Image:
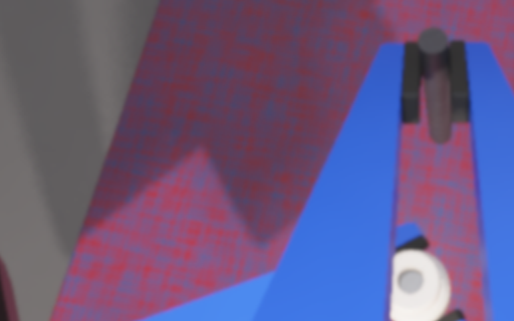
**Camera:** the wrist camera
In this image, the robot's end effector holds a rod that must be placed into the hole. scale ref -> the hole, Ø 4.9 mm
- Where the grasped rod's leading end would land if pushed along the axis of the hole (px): (441, 149)
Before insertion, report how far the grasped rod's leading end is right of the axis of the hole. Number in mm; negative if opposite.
6
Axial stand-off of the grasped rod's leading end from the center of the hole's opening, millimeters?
Unclear from nearly end-on: roughly 1 to 14 mm. A side view would settle it.
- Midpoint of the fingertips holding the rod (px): (434, 54)
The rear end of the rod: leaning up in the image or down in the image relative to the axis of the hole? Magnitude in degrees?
Up, 1 deg
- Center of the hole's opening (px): (410, 280)
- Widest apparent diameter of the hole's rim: 29 px
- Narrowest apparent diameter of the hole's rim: 27 px
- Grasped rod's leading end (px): (440, 133)
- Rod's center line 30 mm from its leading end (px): (433, 54)
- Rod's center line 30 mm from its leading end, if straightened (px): (435, 58)
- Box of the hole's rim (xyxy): [396, 265, 424, 294]
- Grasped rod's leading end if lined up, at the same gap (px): (407, 273)
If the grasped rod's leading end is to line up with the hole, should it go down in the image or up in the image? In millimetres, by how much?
Down, 24 mm
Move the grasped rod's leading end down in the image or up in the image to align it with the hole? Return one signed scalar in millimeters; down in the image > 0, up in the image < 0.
24
